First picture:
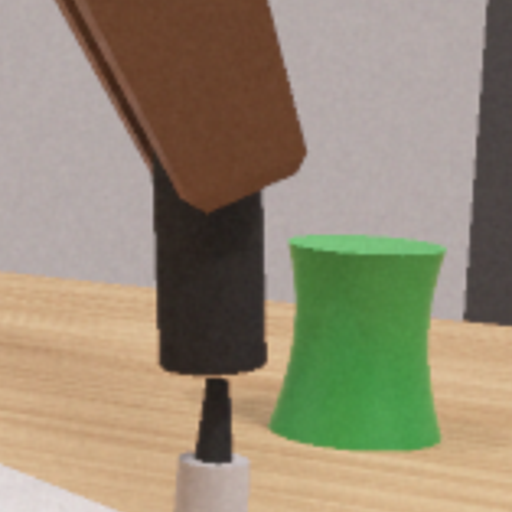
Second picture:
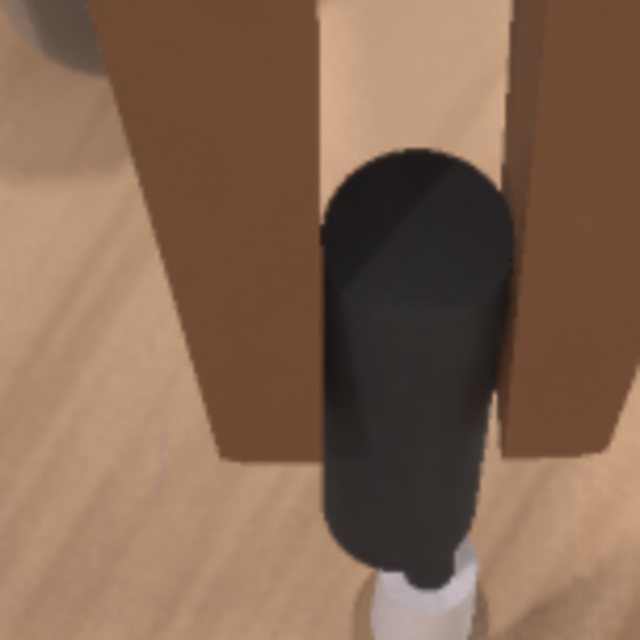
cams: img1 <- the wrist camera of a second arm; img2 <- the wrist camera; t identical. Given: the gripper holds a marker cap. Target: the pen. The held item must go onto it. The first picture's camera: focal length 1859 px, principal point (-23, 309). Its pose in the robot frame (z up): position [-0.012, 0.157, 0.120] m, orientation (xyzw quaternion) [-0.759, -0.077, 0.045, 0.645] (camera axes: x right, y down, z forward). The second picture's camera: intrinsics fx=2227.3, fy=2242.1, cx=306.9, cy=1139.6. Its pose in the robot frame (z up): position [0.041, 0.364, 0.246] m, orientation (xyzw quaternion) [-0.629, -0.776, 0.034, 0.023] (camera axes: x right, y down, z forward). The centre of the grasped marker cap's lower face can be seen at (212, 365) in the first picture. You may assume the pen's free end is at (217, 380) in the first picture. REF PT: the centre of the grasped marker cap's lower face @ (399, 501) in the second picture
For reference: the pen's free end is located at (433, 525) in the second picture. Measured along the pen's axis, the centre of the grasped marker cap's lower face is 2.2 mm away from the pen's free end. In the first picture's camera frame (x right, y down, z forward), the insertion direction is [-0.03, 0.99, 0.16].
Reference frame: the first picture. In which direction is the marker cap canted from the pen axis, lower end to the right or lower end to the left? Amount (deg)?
5 deg right
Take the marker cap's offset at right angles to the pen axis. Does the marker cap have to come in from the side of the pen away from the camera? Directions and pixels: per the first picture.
No
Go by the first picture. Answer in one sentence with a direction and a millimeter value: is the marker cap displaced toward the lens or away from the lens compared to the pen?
It is displaced 2.9 mm toward the lens.
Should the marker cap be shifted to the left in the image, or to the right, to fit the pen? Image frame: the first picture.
It should be shifted to the right.
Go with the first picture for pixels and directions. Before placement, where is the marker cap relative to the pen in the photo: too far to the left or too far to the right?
It's too far to the left.
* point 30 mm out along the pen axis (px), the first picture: (232, 107)
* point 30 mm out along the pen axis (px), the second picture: (457, 356)
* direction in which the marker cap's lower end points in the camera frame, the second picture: [0.01, 0.16, 0.99]
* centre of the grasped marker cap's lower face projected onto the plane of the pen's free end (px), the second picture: (398, 511)
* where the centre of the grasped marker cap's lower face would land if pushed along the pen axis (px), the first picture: (211, 384)
